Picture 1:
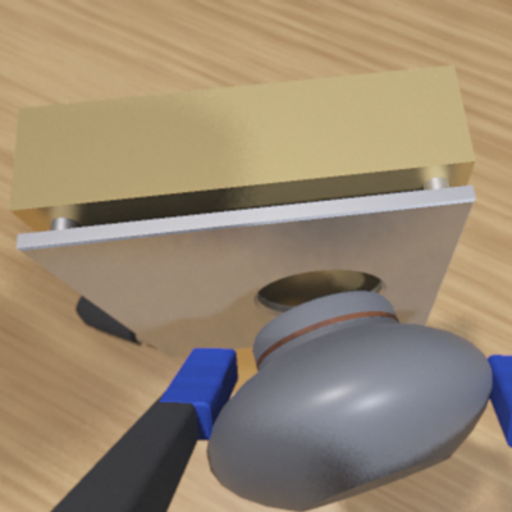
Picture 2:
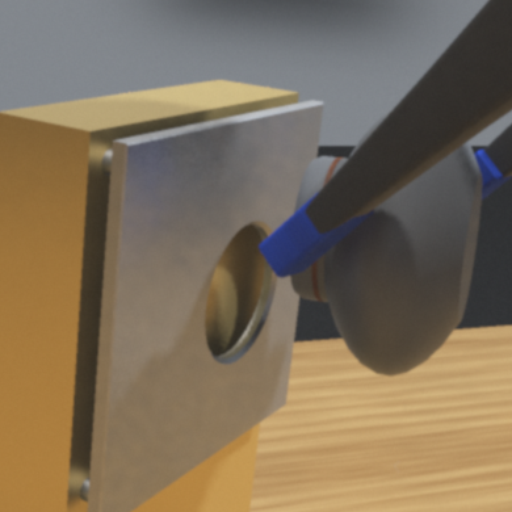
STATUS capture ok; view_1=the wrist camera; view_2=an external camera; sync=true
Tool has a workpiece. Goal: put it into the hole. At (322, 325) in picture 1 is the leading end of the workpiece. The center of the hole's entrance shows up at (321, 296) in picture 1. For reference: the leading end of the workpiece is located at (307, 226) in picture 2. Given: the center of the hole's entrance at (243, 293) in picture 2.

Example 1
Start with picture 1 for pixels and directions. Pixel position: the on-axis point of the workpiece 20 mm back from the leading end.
(352, 414)
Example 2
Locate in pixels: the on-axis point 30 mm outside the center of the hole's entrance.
(333, 414)
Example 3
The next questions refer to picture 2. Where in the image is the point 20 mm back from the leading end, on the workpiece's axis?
(400, 238)
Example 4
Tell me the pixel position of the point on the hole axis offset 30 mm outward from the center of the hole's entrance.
(365, 327)
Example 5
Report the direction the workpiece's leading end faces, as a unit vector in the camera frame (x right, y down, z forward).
[-0.93, -0.13, 0.35]
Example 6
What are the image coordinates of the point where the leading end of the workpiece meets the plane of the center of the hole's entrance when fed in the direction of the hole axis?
(252, 213)
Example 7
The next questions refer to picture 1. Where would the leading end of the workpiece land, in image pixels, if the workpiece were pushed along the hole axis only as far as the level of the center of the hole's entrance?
(315, 267)
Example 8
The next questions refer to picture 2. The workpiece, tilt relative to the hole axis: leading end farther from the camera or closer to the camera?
closer
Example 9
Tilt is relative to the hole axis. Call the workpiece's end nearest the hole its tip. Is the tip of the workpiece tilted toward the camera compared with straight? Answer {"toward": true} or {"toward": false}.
{"toward": true}
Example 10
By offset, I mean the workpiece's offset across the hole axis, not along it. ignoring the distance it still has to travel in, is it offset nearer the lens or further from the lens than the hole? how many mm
nearer the lens, 5.8 mm
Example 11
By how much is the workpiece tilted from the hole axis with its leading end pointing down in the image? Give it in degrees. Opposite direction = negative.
6
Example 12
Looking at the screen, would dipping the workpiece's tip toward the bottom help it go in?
No
